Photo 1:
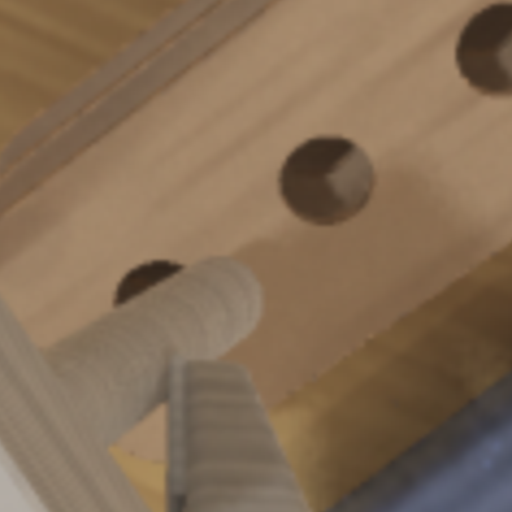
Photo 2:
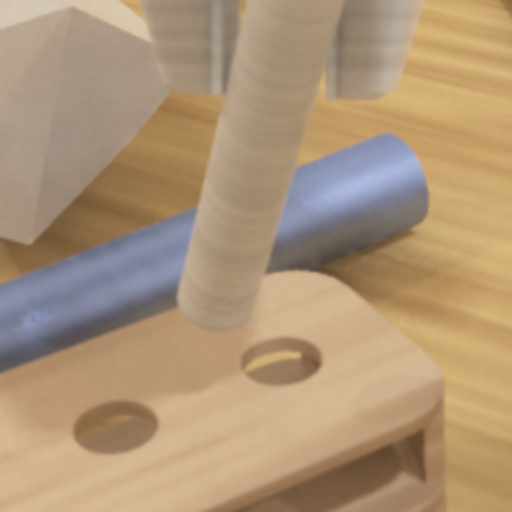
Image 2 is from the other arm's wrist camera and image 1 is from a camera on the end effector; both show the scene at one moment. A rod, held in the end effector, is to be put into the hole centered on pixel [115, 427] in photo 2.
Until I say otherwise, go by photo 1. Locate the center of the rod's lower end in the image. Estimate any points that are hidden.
[219, 299]
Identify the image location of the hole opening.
[326, 181]
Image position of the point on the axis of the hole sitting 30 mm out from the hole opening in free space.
[358, 300]
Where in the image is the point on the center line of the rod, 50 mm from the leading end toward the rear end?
[53, 413]
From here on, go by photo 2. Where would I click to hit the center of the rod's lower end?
[215, 301]
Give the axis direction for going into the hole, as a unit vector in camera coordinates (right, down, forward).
[0.05, 0.84, 0.55]
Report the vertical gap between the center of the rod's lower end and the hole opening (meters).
0.0134 m
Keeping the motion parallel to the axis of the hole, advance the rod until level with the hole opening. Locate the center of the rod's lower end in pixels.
[225, 391]
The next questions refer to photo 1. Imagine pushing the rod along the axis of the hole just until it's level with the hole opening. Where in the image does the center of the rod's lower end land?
[214, 247]
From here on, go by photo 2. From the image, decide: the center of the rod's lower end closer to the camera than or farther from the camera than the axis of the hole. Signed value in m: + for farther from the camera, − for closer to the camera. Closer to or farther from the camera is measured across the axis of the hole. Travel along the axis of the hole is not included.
0.0041
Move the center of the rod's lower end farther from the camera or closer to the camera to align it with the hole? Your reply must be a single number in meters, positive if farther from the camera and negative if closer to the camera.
-0.0041
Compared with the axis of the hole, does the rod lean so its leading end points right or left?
Left
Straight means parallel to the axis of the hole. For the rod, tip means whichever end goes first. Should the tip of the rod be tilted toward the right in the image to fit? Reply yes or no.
yes
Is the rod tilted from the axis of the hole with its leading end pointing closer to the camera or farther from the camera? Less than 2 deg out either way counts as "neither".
Farther
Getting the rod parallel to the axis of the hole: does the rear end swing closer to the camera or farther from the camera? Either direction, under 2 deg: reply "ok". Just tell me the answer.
Farther
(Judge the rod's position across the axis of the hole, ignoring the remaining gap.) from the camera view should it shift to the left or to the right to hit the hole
to the left
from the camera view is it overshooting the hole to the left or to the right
to the right
